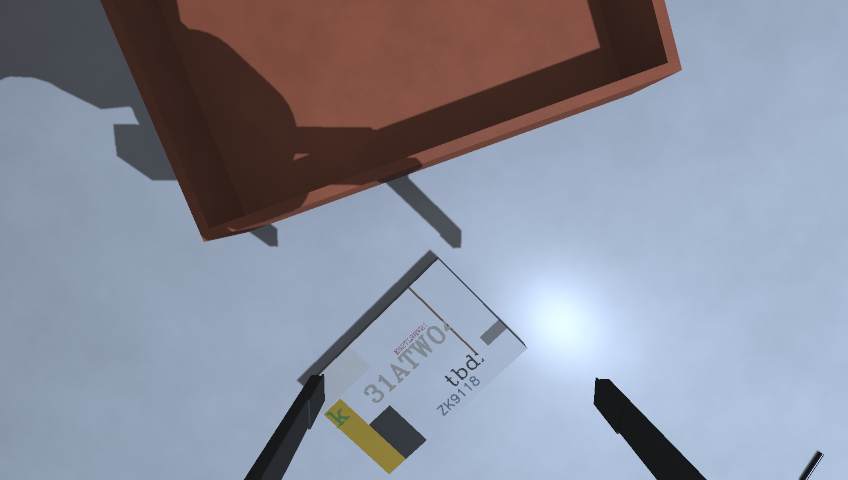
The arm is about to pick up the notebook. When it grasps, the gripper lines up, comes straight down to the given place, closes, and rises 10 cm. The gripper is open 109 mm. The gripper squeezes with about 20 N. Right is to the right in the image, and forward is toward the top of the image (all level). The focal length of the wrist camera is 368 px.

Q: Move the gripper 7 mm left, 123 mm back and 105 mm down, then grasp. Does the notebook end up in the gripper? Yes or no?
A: No

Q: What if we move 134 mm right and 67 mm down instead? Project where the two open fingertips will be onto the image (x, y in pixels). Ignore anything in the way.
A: (586, 328) and (775, 330)
